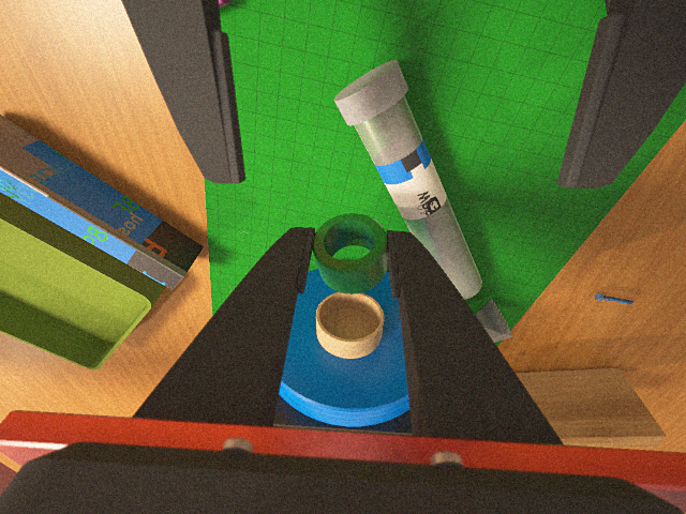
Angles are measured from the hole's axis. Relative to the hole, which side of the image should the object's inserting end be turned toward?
Left

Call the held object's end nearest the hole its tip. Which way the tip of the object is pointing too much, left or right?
It points too much to the right.

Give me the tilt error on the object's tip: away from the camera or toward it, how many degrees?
Away from the camera, 16.8°

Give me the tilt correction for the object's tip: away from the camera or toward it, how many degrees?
Toward the camera, 16.8°

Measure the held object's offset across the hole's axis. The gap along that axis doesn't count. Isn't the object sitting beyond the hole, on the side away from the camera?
No

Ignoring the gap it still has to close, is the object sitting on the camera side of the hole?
Yes
